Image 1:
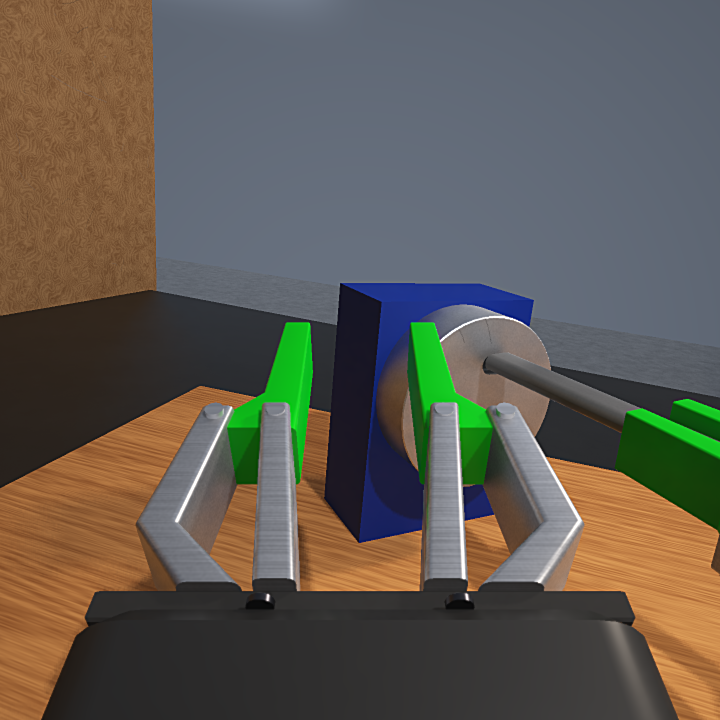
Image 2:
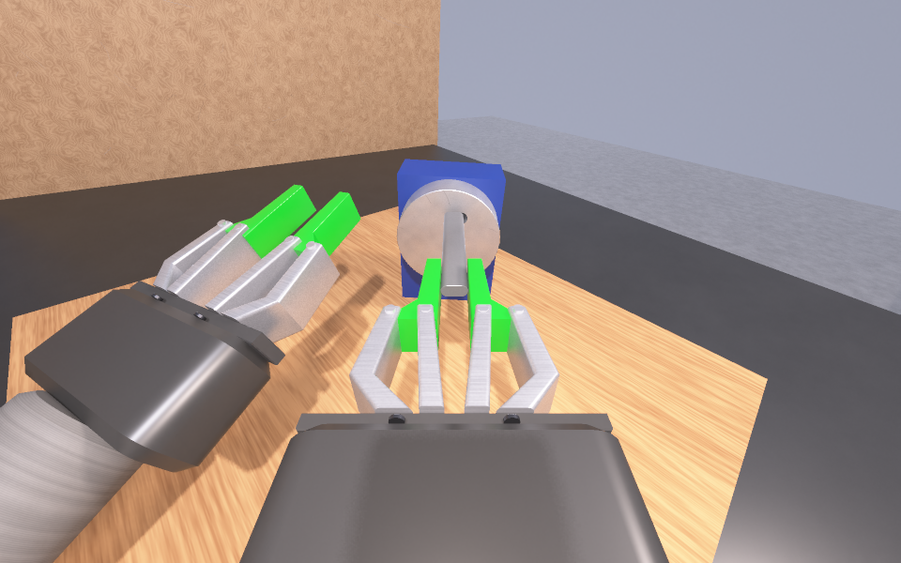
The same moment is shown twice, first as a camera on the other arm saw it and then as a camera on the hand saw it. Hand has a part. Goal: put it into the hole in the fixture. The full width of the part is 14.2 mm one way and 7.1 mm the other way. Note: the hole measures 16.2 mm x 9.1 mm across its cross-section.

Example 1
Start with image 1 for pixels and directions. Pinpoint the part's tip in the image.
(498, 360)
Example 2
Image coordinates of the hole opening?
(497, 364)
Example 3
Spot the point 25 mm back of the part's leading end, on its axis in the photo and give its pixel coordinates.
(539, 379)
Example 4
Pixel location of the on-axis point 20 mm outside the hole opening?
(528, 379)
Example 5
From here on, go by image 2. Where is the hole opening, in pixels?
(456, 218)
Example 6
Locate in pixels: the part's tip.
(453, 216)
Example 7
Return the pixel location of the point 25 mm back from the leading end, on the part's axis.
(453, 231)
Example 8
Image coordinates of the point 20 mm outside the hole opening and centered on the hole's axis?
(456, 229)
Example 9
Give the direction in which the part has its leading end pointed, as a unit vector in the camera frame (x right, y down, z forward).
[-0.01, -0.56, 0.83]
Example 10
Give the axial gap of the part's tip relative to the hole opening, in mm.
2.4 mm
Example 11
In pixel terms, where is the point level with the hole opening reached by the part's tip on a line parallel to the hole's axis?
(453, 214)
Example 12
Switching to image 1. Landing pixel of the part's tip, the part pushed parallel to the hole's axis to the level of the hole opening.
(494, 359)
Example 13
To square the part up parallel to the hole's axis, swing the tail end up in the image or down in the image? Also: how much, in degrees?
down, 0.6°
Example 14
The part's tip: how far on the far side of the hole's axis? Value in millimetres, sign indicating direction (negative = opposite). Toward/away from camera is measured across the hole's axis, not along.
-3.0
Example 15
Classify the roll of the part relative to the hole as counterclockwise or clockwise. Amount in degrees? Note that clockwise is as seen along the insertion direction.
counterclockwise, 2.9°
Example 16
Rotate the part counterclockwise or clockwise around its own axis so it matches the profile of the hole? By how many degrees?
clockwise, 2.9°
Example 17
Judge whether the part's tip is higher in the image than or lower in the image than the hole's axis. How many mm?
higher, 1.4 mm
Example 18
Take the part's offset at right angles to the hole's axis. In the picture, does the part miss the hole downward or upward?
It misses upward in the picture.
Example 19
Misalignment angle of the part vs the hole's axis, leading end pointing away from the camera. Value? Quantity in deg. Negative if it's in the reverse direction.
-1.4
